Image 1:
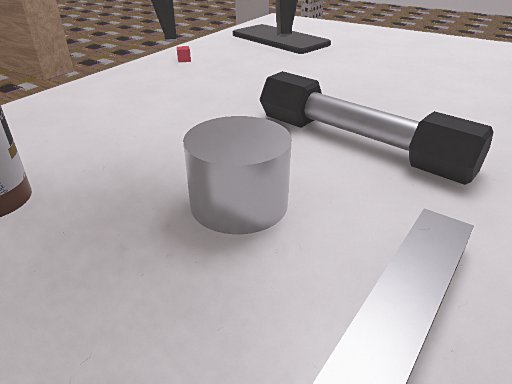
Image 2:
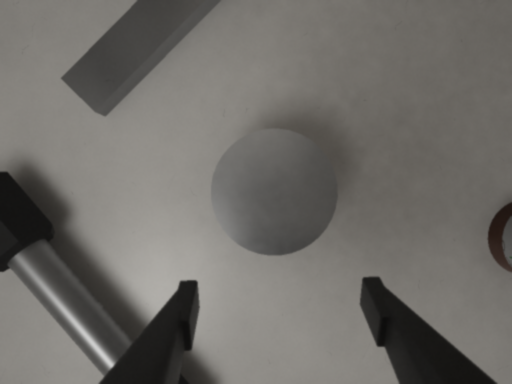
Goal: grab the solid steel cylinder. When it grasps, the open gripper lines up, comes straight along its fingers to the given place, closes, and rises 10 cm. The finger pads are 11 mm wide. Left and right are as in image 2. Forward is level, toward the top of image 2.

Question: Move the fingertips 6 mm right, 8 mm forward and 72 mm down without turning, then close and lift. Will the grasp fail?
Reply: Yes

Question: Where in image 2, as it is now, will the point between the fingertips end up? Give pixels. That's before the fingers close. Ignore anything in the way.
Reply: [280, 243]

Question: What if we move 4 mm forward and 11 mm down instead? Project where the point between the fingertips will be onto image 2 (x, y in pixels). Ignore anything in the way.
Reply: [278, 276]

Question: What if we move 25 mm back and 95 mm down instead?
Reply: [269, 288]
